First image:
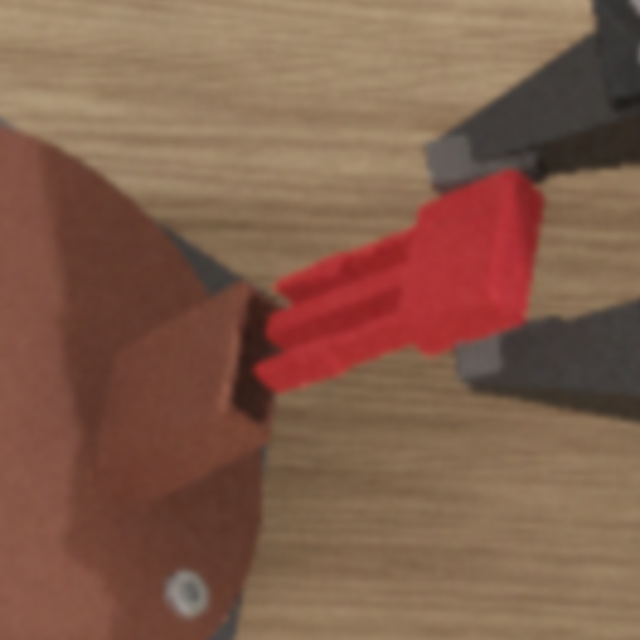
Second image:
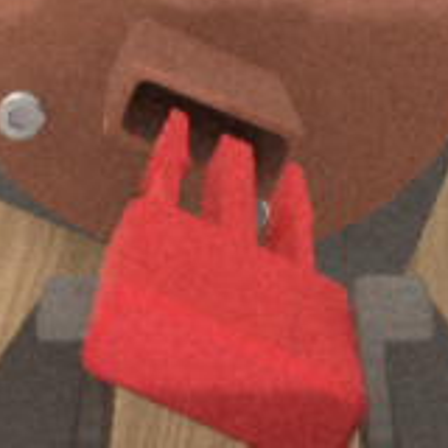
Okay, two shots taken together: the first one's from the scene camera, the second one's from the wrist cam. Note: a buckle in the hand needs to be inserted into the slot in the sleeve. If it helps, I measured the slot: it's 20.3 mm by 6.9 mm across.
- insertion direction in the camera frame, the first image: [-0.65, 0.37, 0.66]
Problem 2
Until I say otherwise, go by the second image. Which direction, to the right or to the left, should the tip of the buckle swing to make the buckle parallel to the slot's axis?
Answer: left
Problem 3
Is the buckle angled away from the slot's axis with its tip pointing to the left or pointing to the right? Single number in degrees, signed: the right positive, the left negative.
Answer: 5
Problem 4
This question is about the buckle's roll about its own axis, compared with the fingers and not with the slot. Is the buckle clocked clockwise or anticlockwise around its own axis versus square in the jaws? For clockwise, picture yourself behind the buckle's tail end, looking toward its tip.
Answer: clockwise
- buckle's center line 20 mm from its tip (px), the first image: (385, 295)
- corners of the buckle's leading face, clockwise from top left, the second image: (173, 108), (301, 168), (282, 207), (154, 148)
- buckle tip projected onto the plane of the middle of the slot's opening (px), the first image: (265, 343)
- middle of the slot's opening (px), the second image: (205, 134)
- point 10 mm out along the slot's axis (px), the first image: (305, 332)
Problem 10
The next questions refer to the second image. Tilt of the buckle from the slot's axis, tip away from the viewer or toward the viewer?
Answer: toward
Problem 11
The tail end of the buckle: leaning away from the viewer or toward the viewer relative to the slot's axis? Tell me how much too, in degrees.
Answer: away, 4 degrees
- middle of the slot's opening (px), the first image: (258, 358)
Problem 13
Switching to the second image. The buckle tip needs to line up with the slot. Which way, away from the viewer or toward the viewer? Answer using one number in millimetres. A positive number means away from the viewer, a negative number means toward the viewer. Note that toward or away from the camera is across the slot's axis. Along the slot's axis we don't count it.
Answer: -3
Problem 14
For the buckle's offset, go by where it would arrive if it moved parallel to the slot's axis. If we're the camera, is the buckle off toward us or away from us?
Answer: away from us
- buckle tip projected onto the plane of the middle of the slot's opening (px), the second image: (226, 151)
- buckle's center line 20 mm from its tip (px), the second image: (226, 240)
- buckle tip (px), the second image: (228, 158)
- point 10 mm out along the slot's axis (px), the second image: (209, 161)
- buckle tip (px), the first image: (278, 336)
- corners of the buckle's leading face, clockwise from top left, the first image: (276, 279), (300, 299), (279, 394), (255, 374)
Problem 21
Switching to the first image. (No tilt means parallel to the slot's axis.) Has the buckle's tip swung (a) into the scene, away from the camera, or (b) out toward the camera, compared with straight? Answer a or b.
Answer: b
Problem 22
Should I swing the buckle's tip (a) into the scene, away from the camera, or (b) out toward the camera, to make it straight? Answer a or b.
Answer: a
